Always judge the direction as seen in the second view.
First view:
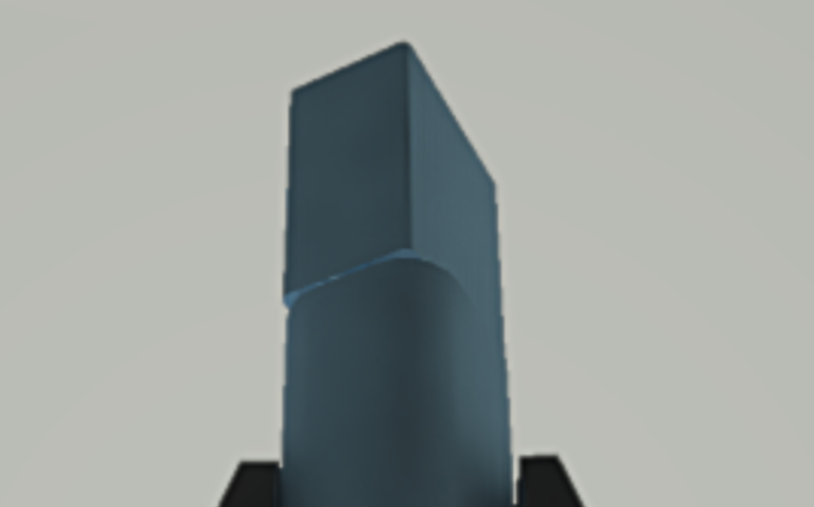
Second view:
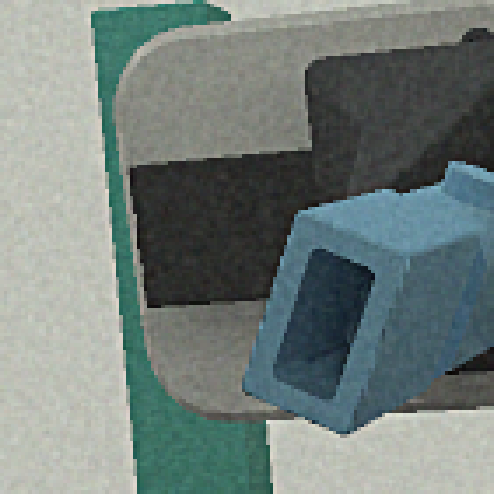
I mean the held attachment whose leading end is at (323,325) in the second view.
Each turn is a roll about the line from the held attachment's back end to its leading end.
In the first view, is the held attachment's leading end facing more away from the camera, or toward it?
Away
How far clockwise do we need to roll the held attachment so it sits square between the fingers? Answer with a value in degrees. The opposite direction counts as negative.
-26.2
